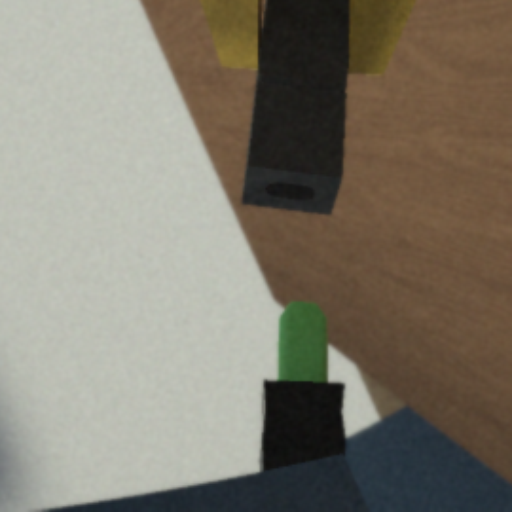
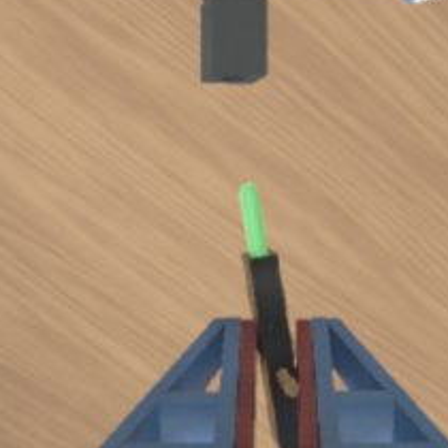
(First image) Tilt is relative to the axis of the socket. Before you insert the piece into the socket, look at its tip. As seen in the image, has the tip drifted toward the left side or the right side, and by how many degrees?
The left side, 3 degrees

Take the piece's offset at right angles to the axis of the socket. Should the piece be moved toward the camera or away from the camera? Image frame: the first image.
away from the camera

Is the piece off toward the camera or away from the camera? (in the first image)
toward the camera

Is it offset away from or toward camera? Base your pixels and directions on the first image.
Toward

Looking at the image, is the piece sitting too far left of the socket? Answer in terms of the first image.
No

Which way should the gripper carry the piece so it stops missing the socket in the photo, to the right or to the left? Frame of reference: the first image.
It should carry it to the left.

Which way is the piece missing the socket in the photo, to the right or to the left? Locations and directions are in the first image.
It's missing it to the right.

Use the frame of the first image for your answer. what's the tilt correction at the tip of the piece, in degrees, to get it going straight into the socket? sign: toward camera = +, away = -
+10°

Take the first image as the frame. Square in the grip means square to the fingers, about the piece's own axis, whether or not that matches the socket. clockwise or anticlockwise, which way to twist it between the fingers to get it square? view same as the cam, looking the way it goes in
anticlockwise

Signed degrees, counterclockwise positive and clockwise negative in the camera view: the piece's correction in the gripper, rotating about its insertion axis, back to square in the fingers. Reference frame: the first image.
11°

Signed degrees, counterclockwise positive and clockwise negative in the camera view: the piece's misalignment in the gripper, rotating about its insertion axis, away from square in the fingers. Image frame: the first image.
-11°
